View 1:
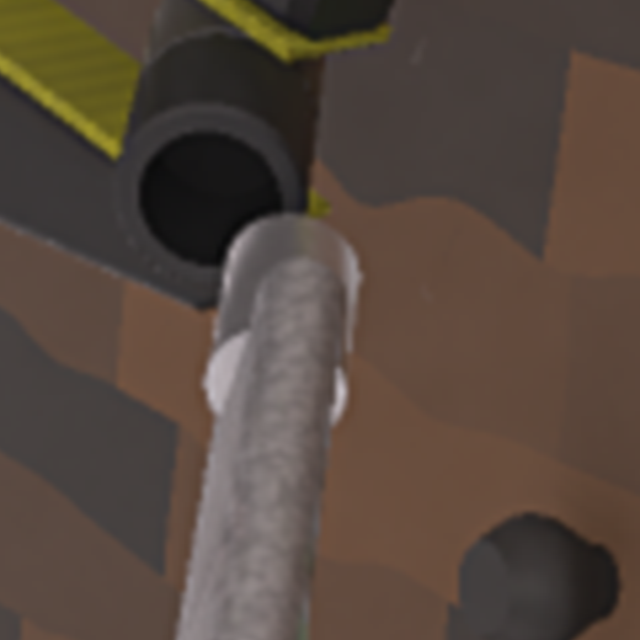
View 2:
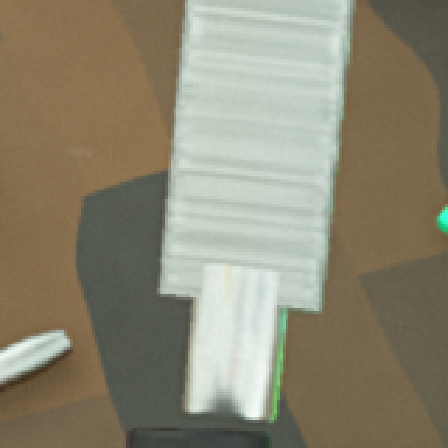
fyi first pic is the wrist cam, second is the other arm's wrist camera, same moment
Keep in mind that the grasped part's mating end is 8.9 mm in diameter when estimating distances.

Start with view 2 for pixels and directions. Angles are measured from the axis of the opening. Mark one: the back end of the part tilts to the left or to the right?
right

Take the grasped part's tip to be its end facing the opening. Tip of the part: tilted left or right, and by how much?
Left by 5°

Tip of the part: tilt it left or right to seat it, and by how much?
Right by 5°

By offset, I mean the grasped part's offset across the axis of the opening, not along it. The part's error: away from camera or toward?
Away from the camera.

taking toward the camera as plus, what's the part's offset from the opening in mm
-6 mm

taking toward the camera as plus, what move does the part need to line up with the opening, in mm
+6 mm

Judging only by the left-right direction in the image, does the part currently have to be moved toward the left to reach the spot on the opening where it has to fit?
Yes

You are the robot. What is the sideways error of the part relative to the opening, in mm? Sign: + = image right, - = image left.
+3 mm
